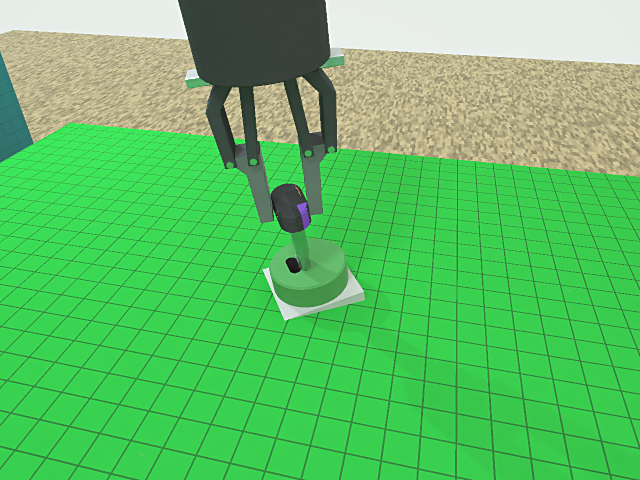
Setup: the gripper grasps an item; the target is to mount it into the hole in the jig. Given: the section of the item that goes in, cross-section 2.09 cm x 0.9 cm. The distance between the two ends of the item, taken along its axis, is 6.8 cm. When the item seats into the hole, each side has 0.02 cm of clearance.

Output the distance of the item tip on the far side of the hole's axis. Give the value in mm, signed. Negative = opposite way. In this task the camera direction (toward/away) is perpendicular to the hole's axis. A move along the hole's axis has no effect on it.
-1.8
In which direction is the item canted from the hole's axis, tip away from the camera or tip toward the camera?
Away
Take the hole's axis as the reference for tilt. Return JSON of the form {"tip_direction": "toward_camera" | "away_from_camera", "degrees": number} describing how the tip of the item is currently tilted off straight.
{"tip_direction": "away_from_camera", "degrees": 7}
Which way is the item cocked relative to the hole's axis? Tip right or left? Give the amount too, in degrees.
Right, 1 degree
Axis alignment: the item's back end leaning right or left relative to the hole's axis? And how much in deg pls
Left, 1 degree
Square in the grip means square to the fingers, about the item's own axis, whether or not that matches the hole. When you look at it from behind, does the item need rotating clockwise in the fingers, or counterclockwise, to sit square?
clockwise
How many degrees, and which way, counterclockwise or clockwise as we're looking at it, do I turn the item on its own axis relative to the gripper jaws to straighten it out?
11 degrees clockwise
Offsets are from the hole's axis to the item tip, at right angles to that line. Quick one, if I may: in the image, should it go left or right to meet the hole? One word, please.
left
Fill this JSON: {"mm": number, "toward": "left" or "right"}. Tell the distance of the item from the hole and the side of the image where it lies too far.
{"mm": 8.9, "toward": "right"}
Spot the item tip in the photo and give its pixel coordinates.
(303, 262)
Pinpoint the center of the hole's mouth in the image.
(293, 265)
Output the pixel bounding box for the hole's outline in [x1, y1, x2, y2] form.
[285, 257, 301, 273]
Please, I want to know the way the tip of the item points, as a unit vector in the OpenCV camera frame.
[0.14, 0.70, 0.70]
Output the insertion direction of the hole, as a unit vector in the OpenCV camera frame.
[0.14, 0.78, 0.61]
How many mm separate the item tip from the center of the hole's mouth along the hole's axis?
2.2 mm
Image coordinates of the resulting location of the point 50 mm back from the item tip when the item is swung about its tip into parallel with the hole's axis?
(293, 211)
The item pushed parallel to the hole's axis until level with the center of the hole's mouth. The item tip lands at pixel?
(304, 264)
